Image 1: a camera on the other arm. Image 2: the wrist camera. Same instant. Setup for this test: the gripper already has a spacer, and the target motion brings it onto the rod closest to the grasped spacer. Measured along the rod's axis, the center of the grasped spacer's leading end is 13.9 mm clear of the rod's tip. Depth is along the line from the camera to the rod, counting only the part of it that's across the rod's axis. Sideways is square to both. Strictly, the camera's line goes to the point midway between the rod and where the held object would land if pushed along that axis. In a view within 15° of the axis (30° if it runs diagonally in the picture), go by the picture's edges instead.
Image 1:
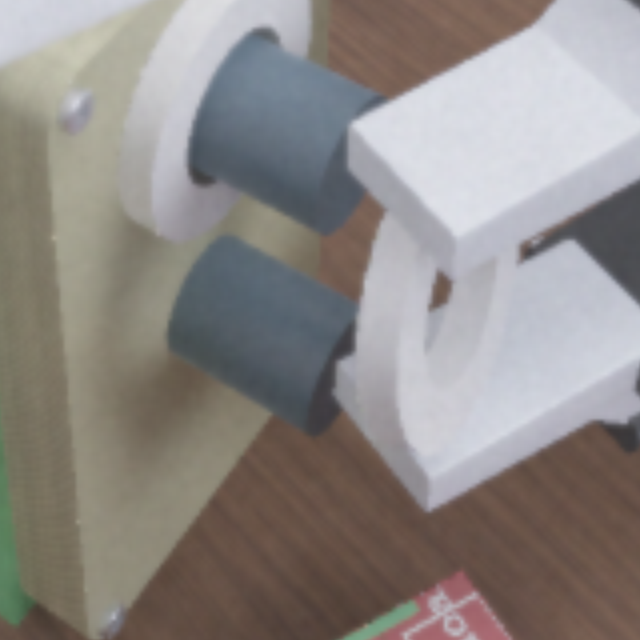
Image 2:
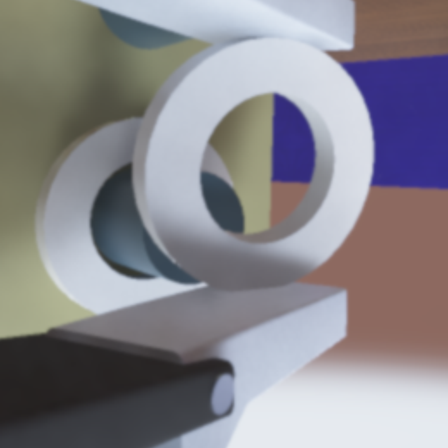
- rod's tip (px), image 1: (353, 165)
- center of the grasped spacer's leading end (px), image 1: (421, 284)
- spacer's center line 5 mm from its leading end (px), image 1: (454, 294)
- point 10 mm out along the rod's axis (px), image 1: (414, 196)
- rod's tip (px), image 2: (196, 227)
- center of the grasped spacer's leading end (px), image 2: (254, 162)
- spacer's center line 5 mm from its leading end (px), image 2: (268, 168)
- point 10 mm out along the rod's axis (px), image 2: (224, 232)
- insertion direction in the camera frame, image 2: [-0.64, -0.01, 0.77]
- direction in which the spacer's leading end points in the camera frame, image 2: [-0.55, -0.19, 0.81]
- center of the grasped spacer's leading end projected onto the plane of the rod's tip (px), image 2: (214, 161)
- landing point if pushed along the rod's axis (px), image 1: (338, 239)
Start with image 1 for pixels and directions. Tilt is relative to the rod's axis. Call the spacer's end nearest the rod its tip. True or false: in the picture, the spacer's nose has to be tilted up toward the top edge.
True
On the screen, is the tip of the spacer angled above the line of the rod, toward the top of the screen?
No
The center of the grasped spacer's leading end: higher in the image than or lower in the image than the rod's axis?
lower
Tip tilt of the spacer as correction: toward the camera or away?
As correction, the tip should be tilted 5° toward the camera.
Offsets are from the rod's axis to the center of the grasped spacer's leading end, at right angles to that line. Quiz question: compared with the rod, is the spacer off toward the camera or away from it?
Away from it
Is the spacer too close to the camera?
No.
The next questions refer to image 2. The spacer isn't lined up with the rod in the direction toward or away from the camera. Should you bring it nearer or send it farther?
Nearer
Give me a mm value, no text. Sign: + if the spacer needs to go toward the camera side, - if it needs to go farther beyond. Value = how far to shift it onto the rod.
2.3
